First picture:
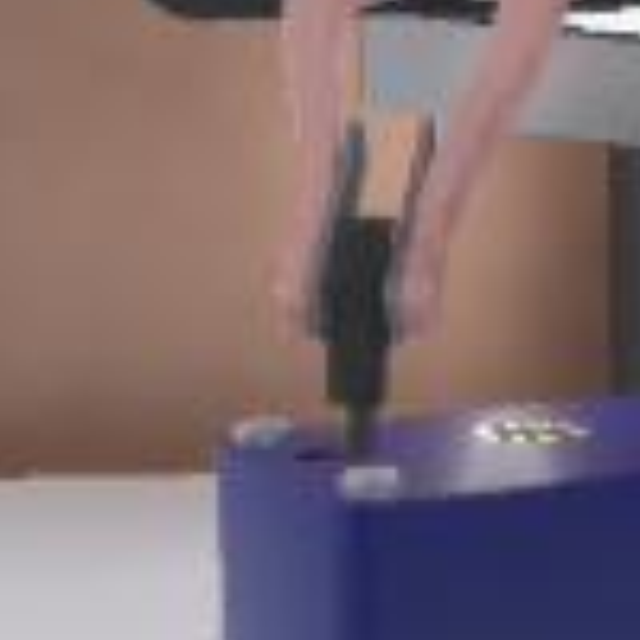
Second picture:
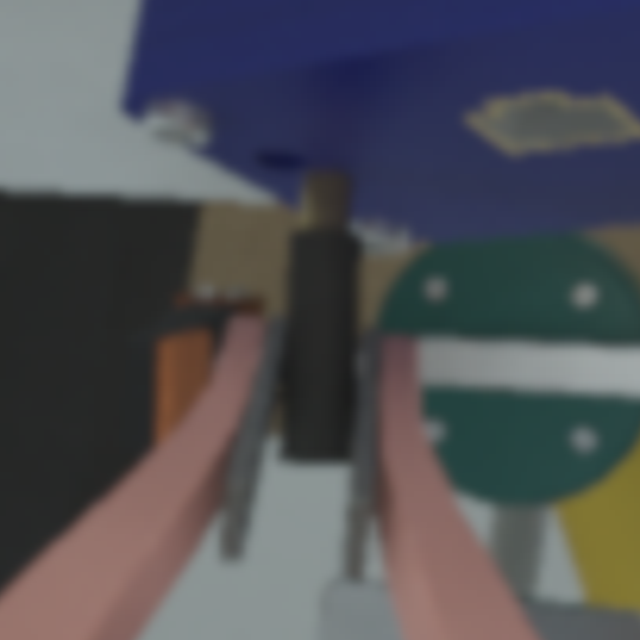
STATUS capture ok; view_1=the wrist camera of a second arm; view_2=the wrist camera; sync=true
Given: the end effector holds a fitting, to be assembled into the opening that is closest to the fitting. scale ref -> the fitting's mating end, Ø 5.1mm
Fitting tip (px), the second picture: (328, 176)
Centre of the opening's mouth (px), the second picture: (281, 161)
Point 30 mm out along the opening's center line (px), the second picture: (239, 460)
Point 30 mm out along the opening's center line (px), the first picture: (310, 209)
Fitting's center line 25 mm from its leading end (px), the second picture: (317, 426)
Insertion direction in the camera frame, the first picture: [0.01, 0.99, 0.16]
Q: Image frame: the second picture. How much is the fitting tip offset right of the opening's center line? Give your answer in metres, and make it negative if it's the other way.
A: 0.0049
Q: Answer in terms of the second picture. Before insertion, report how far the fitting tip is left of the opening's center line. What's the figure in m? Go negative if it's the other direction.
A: -0.0049
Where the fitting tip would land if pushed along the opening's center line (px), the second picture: (329, 169)
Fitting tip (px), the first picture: (353, 451)
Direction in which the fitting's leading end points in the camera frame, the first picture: [-0.06, 0.97, 0.23]
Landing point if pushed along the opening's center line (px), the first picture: (353, 457)
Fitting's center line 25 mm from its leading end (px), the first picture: (362, 246)
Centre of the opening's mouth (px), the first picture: (315, 455)
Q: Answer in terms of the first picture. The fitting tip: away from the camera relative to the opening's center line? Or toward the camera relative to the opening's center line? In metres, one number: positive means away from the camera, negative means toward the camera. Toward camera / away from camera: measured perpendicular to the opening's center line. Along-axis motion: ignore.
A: -0.0017
